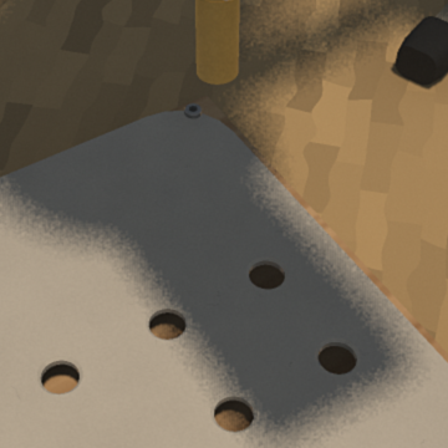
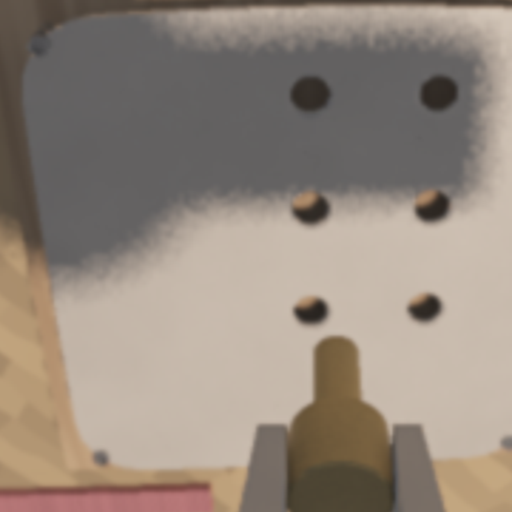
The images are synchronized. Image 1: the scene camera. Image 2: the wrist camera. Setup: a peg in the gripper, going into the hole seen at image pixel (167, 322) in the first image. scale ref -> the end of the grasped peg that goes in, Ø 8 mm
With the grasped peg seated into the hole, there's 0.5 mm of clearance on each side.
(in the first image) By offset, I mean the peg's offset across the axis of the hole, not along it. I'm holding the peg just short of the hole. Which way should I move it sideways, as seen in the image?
Left.
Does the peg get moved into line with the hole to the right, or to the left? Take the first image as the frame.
left
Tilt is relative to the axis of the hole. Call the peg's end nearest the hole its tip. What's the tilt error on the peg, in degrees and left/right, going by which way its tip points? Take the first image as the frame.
1.8° right
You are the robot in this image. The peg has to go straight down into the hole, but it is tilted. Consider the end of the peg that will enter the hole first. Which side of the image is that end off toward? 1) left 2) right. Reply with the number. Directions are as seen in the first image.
2
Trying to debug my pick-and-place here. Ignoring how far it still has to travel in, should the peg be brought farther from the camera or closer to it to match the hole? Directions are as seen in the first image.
Closer
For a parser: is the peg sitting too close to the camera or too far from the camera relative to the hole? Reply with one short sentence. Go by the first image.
It is too far from the camera.
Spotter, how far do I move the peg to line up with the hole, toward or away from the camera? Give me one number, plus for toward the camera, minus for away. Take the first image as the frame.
+6 mm
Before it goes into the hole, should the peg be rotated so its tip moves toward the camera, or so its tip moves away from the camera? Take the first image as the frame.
It should be rotated so its tip moves away from the camera.
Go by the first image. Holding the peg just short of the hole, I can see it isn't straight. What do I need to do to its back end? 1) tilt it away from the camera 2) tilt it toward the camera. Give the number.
2
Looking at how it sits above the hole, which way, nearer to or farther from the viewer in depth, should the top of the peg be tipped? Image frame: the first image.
Toward the viewer
